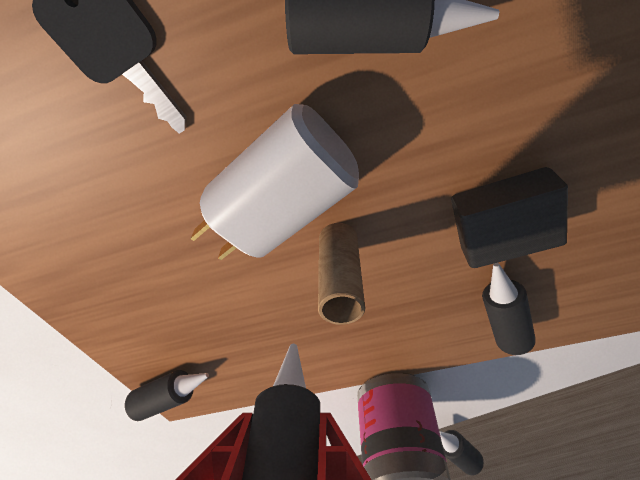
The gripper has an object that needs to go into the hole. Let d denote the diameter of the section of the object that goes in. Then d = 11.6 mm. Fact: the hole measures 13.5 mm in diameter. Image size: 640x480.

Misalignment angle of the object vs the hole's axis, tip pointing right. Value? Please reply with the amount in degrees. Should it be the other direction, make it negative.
0.7
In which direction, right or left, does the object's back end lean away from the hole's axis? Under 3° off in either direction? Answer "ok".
ok
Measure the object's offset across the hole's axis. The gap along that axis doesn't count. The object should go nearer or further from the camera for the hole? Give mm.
Nearer, 4.7 mm.
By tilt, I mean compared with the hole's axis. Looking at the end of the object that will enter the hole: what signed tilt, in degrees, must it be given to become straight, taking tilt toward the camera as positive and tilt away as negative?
2.9°
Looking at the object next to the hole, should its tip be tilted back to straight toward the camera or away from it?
Its tip should be tilted back toward the camera.
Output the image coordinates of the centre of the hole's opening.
(341, 310)
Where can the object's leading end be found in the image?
(293, 345)
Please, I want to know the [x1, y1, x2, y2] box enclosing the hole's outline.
[322, 296, 361, 322]
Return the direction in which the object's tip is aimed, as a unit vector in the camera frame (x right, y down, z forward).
[0.00, -0.57, 0.82]
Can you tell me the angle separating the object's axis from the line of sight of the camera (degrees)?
51.6
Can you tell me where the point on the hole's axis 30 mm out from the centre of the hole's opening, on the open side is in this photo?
(345, 392)
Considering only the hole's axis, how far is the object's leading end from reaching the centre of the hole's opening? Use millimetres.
11.2 mm
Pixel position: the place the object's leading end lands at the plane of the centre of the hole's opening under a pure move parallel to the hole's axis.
(295, 318)
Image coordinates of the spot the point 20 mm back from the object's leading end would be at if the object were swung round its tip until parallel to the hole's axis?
(289, 405)
